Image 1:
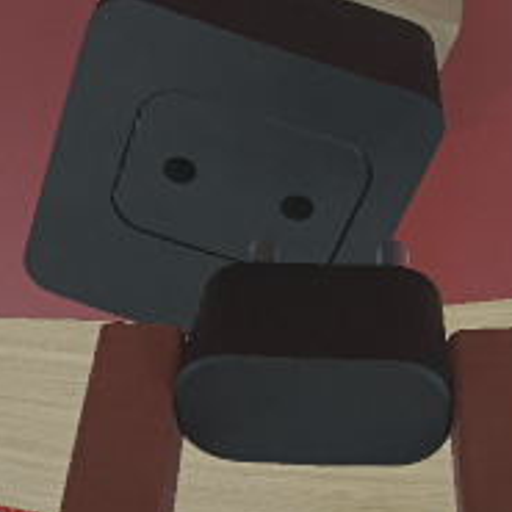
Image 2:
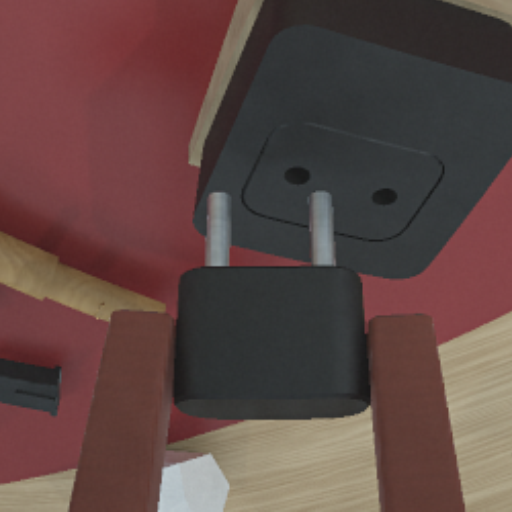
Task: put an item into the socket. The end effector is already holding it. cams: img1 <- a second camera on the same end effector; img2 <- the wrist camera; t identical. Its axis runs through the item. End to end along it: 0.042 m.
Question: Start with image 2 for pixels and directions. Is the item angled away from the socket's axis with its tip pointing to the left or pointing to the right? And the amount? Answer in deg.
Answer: 1° left
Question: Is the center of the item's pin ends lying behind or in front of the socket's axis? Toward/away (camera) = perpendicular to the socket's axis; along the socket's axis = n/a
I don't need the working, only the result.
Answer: in front
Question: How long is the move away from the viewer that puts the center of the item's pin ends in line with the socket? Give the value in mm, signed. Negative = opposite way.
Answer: 5.6
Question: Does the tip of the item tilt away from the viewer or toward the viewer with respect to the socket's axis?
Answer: toward
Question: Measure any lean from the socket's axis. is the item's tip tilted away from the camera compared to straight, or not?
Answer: no
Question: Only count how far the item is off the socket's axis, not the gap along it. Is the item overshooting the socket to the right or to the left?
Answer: left
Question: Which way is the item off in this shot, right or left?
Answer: It's off to the left.
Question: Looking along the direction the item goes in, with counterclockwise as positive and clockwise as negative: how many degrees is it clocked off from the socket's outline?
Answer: 21°
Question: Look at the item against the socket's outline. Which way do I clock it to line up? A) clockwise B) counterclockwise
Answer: A
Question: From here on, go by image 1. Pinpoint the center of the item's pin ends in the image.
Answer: [329, 249]
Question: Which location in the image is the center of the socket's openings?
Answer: [238, 189]
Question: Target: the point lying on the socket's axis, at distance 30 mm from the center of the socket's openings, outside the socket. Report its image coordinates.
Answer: [216, 324]
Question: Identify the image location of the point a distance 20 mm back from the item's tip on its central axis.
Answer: [321, 318]
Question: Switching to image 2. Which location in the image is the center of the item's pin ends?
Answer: [269, 195]
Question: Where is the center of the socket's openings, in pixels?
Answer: [341, 187]
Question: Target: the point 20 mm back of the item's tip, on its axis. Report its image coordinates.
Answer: [270, 291]
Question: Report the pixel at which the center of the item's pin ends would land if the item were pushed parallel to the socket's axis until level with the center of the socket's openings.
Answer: [271, 168]
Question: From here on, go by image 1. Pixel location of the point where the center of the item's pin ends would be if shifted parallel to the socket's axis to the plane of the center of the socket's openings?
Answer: [330, 219]
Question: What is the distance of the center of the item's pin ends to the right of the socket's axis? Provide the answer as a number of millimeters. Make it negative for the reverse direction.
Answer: 14.6
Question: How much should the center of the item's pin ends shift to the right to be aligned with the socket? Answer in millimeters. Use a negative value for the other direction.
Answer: -14.6
